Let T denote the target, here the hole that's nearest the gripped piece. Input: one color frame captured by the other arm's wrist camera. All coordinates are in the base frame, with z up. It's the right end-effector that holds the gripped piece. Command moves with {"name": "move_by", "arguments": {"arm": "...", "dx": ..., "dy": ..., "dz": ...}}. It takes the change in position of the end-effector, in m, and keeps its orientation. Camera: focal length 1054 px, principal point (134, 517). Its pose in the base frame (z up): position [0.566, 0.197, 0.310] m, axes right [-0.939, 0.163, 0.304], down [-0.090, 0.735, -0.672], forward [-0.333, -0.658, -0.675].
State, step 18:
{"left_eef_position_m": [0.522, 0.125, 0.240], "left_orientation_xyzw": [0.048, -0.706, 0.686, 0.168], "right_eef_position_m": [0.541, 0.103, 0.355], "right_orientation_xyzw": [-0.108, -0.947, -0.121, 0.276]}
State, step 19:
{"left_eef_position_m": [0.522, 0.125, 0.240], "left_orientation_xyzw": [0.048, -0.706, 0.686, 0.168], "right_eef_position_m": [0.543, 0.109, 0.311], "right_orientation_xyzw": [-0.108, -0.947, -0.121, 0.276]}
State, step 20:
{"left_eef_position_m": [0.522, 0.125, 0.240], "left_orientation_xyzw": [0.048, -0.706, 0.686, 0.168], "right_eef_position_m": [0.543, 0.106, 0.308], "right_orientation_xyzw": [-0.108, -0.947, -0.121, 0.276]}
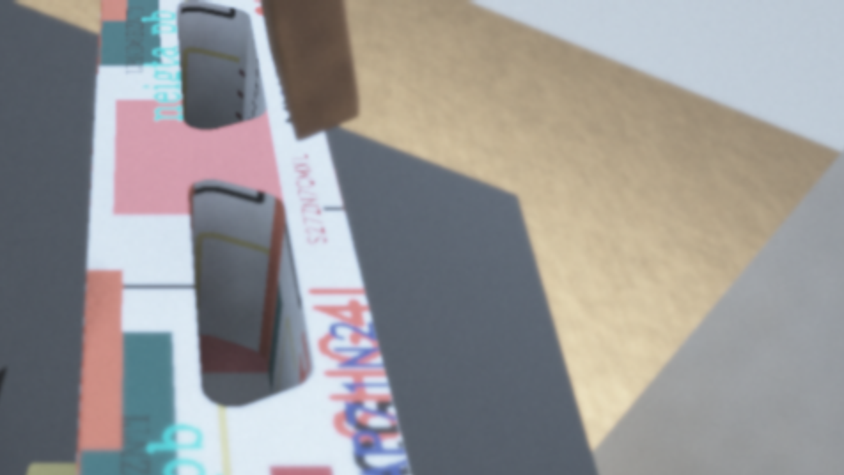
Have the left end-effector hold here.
{"name": "move_by", "arguments": {"arm": "left", "dx": 0.000, "dy": 0.000, "dz": 0.000}}
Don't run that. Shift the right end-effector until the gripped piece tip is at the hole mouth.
{"name": "move_by", "arguments": {"arm": "right", "dx": 0.002, "dy": 0.008, "dz": -0.014}}
